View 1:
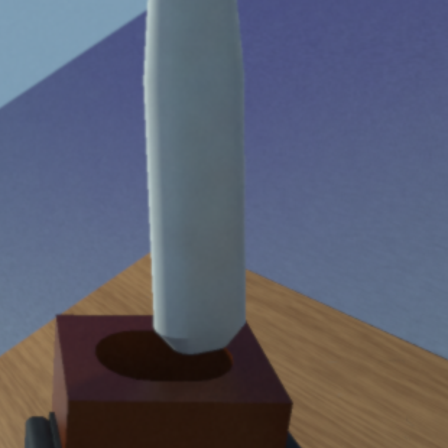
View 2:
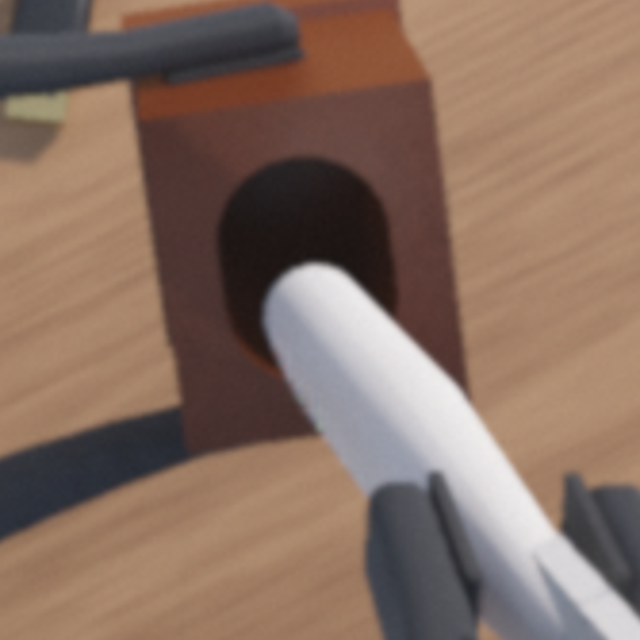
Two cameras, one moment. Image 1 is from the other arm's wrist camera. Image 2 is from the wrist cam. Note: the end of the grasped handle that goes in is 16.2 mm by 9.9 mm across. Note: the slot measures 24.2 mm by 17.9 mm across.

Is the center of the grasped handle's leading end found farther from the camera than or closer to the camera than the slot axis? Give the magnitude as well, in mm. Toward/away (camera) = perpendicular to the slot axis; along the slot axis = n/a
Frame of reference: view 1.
farther, 1.7 mm

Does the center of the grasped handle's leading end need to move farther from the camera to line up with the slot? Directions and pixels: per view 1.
no

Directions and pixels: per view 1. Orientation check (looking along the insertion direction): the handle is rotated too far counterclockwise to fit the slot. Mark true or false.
True

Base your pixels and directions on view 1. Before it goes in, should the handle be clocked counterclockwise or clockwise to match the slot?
clockwise

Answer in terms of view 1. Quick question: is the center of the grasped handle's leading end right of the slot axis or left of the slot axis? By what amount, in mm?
right, 6.1 mm

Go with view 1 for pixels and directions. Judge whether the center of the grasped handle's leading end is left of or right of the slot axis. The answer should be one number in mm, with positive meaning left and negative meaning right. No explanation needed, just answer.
-6.1

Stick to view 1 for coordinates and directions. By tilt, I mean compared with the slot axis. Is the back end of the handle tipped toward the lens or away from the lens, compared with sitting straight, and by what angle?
Away from the lens, 4.7°

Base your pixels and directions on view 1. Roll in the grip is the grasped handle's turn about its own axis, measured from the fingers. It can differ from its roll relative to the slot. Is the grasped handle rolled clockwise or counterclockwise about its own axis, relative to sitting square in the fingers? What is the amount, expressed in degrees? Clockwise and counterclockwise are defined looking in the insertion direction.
counterclockwise, 24.9°

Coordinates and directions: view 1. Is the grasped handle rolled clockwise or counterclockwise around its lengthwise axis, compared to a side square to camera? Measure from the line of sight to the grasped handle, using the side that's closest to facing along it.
counterclockwise

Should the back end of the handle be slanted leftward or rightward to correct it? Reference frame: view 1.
It should be slanted rightward.

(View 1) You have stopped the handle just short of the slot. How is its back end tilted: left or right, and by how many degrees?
Left, 7.2°
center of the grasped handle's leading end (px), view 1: (200, 344)
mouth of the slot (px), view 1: (163, 354)
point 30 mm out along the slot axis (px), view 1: (179, 195)
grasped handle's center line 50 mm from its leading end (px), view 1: (193, 56)
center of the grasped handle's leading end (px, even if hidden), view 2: (319, 334)
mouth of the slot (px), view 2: (307, 269)
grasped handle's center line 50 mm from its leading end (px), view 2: (432, 471)
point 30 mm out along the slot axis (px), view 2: (335, 372)
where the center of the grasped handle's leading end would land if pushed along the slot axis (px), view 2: (317, 328)
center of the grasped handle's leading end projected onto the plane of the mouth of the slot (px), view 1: (199, 354)
